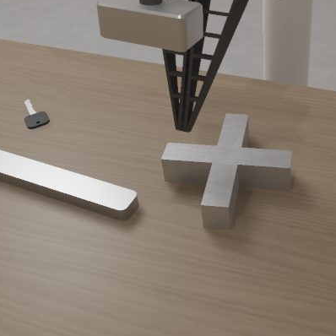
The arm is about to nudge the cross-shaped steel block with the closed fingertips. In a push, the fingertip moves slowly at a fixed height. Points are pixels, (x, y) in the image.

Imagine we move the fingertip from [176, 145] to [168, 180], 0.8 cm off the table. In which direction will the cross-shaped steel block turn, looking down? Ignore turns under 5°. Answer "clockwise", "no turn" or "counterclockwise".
counterclockwise
